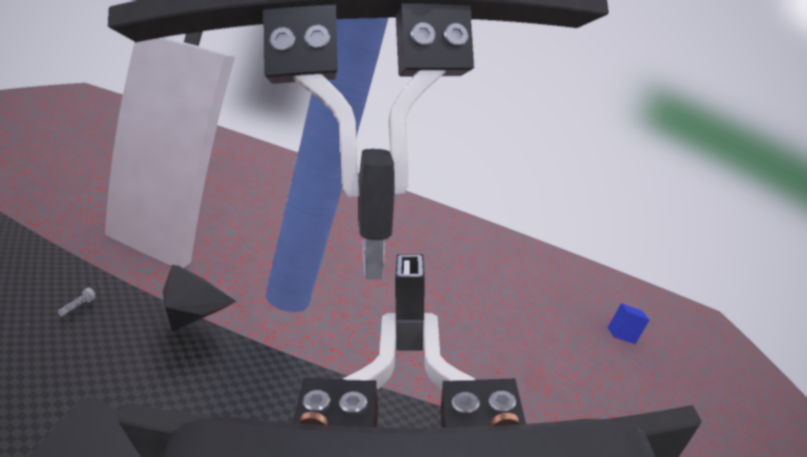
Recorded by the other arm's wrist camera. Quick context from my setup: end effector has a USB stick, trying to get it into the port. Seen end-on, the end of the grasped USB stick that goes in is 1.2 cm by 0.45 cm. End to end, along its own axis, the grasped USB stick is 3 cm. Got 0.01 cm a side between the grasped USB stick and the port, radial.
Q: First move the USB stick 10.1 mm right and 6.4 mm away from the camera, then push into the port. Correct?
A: No. Swing the USB stick's tail end 4 degrees left and 5 degrees away from the camera, pivoting on its tip. Roll it 8 degrees clockwise, as seen from its tail end. Then make that move, and slide it straight in.
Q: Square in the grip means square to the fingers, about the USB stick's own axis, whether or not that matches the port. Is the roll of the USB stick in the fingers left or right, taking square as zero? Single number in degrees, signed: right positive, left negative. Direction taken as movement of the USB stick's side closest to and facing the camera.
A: -2
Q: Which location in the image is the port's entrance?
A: (410, 265)
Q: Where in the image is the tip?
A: (372, 267)
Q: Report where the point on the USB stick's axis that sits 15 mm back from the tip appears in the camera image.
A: (374, 214)
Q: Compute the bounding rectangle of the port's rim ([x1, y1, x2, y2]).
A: [400, 256, 419, 274]
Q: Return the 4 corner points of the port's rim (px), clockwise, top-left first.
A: (401, 256), (418, 256), (419, 274), (400, 274)
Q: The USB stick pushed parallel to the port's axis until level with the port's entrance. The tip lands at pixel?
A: (372, 275)
